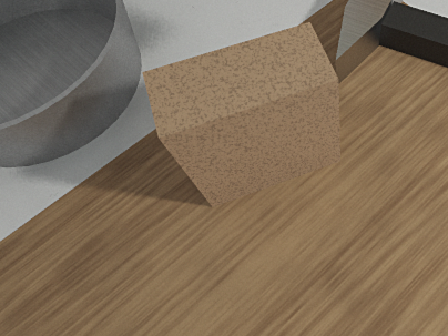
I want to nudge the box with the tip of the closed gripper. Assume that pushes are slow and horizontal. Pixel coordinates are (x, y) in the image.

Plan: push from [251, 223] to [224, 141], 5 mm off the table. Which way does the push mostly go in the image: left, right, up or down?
up

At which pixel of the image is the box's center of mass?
[256, 123]

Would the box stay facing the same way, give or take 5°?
No
